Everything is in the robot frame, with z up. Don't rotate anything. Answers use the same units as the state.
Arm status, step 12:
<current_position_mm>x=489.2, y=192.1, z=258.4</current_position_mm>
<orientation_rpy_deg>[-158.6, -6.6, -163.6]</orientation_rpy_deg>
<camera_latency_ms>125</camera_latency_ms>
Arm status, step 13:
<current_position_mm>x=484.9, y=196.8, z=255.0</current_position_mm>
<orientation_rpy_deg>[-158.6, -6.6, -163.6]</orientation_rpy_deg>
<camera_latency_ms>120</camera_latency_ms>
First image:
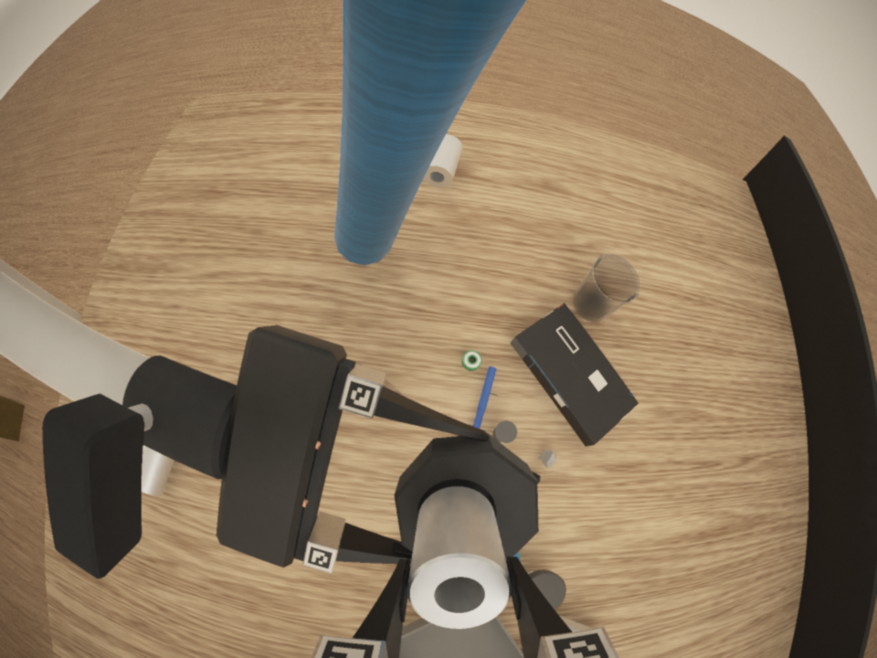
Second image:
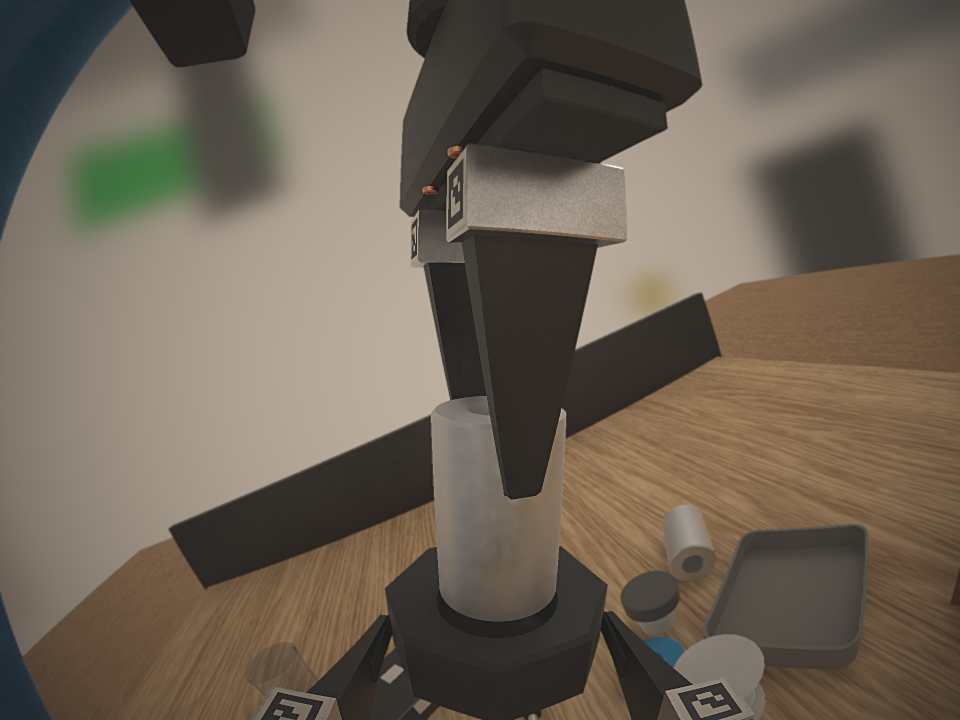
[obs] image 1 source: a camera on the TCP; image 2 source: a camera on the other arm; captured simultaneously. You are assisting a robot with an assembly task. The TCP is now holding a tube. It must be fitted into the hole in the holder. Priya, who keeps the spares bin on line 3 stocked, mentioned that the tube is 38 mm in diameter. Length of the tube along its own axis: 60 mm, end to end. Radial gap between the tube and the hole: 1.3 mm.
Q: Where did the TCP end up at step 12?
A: x=489.2, y=192.1, z=258.4
